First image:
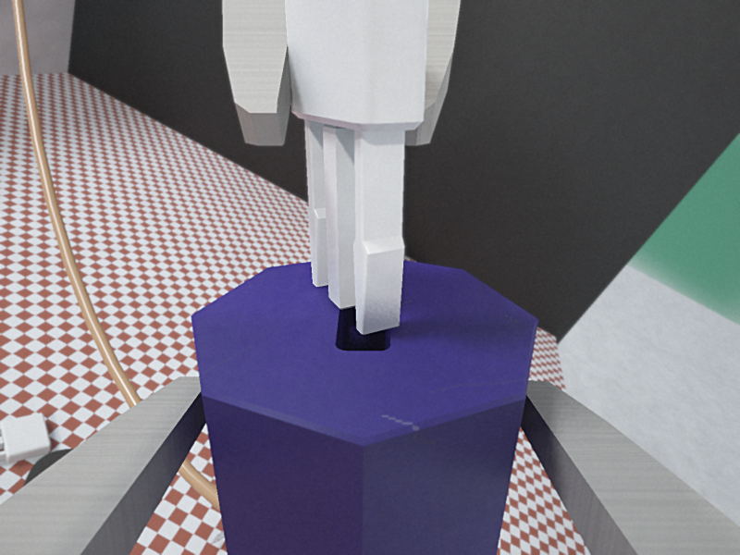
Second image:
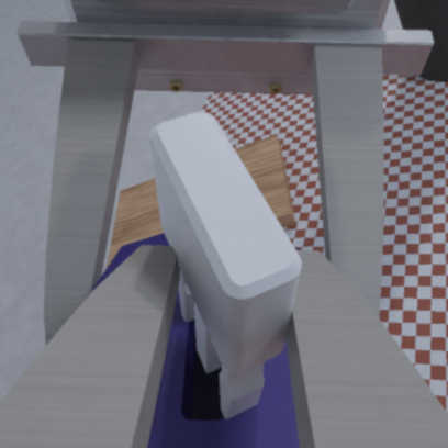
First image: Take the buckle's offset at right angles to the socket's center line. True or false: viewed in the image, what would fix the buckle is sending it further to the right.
True
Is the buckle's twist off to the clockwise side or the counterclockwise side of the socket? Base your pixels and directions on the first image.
counterclockwise
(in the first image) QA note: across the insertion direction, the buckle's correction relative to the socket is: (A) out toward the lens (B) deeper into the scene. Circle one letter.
A
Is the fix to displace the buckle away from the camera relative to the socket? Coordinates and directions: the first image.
No
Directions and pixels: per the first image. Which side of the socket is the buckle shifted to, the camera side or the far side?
The far side, 1.6 mm.
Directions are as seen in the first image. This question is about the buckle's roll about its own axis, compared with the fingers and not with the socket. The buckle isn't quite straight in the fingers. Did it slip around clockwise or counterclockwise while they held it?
It slipped around counterclockwise, 26 degrees.
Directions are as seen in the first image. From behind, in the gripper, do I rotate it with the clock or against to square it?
with
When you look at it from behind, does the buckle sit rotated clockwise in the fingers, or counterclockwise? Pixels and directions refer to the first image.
counterclockwise
